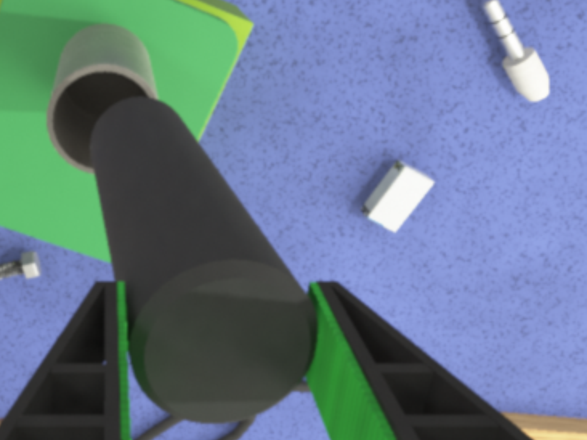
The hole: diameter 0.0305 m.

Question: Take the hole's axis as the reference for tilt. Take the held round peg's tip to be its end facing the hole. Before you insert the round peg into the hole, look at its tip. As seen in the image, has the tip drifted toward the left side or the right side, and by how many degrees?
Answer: The left side, 5 degrees
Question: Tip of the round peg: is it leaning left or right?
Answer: Left.
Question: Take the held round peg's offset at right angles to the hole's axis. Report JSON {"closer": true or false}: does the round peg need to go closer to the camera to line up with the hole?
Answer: {"closer": true}
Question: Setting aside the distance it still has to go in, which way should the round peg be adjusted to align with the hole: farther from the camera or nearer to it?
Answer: Nearer
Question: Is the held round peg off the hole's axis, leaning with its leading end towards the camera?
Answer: No
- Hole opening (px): [104, 122]
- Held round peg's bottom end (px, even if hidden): [138, 143]
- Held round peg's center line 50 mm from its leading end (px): [164, 205]
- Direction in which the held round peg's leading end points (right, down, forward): [-0.08, -0.39, 0.92]
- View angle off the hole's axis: 19°
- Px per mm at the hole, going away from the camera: 3.3
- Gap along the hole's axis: 3.3 mm
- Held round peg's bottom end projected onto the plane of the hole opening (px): [138, 140]
